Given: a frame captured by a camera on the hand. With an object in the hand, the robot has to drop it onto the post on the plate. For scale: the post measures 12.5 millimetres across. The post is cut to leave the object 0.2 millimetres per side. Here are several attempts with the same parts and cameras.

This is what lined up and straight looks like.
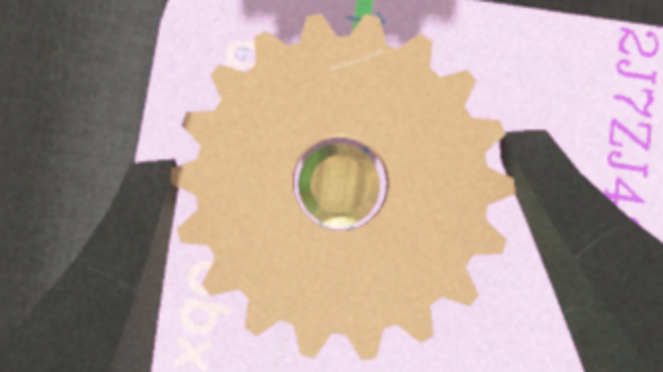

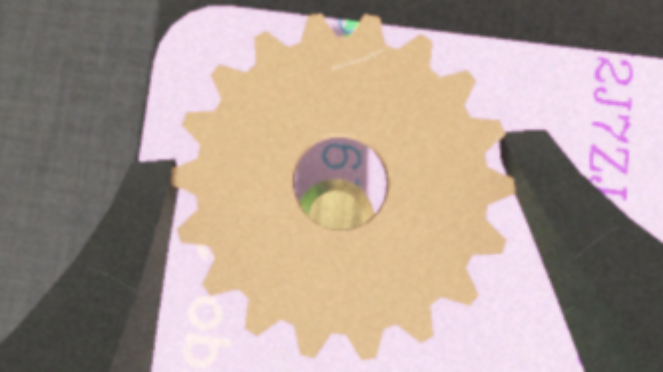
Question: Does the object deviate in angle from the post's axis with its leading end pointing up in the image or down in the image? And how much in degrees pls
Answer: 1 degree up
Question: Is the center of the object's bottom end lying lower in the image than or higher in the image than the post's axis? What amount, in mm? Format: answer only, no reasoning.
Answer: 5 mm higher
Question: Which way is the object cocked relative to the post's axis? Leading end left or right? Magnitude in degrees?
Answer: 2 degrees right
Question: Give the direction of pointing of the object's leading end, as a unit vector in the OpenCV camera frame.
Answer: [0.07, 0.21, 0.98]

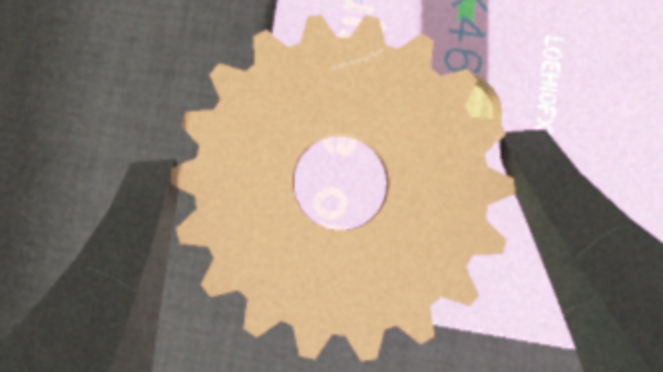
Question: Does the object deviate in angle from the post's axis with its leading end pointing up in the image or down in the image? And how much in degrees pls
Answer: 0 degrees
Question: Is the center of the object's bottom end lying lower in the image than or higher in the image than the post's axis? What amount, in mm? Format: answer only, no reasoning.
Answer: 12 mm lower
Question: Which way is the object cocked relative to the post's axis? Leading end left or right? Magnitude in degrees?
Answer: 0 degrees
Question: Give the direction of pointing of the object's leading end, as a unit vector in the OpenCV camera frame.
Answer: [0.07, 0.21, 0.98]
